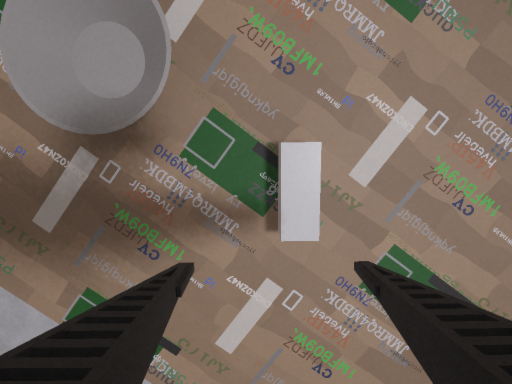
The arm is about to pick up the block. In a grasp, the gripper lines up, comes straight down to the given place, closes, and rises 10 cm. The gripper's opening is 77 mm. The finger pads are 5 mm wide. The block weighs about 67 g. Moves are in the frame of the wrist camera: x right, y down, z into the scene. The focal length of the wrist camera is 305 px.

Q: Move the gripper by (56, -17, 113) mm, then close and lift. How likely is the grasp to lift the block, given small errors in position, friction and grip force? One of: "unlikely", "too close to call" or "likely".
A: unlikely
